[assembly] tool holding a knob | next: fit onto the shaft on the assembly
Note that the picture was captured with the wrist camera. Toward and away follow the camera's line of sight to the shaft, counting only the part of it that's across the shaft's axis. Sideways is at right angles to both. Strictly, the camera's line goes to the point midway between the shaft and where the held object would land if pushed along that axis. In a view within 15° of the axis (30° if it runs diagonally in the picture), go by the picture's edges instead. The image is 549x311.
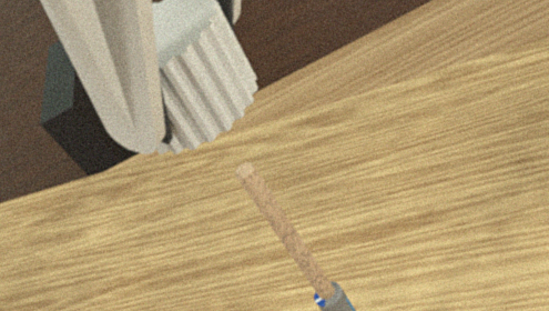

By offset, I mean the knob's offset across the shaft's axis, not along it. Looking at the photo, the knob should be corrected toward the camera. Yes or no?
No

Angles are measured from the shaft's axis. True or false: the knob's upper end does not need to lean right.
true

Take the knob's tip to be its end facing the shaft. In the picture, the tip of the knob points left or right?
left

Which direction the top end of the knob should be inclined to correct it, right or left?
It should be inclined to the left.
